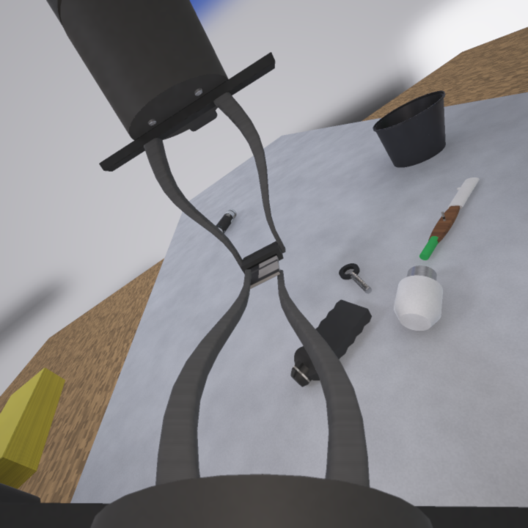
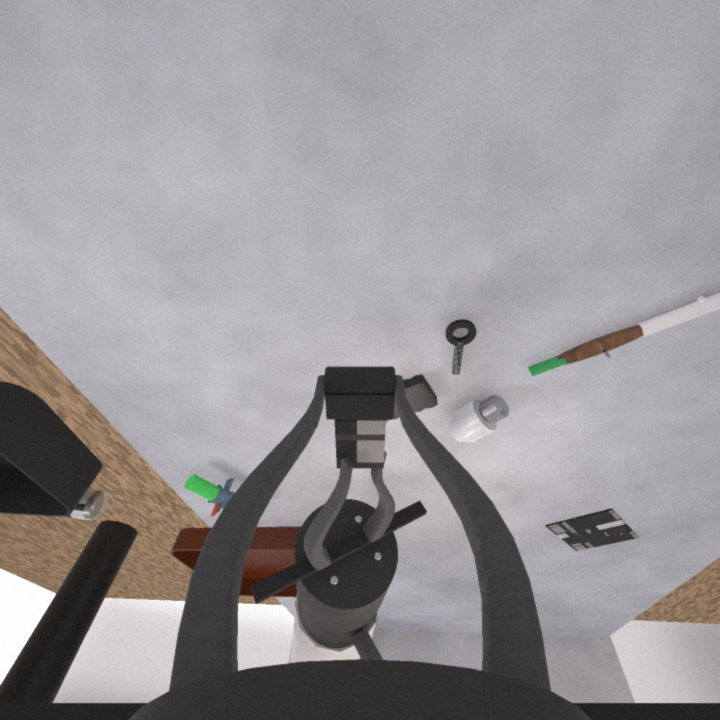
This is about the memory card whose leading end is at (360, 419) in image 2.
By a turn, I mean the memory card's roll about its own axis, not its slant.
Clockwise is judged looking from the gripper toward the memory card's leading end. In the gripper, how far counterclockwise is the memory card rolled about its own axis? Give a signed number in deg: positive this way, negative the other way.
29
